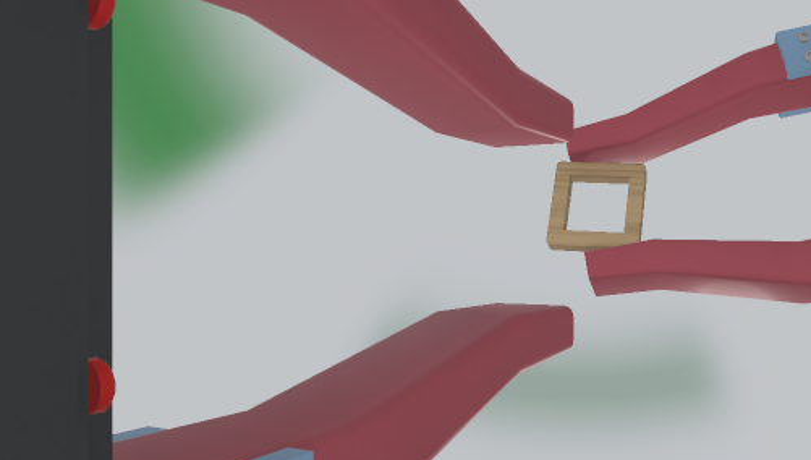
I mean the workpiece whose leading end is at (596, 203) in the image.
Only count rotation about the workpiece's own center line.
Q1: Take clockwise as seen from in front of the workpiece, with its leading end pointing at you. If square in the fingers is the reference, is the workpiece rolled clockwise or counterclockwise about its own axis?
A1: Clockwise
